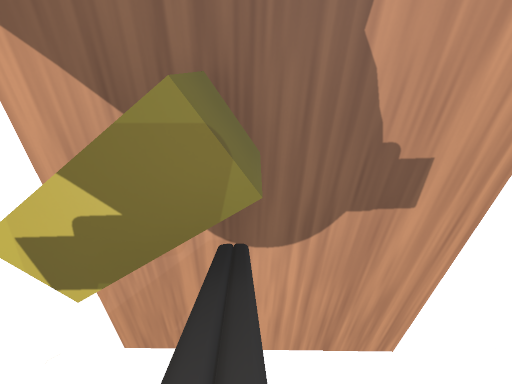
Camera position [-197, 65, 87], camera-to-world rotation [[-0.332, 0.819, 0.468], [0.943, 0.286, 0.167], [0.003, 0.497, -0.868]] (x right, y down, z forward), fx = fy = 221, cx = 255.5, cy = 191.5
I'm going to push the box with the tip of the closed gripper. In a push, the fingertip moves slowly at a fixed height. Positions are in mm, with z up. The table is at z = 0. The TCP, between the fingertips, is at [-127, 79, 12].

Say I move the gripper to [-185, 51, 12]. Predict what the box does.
It slides, and turns counterclockwise by about 40° (seen from above).

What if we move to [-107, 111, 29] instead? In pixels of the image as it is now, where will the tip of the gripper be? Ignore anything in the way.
[285, 322]
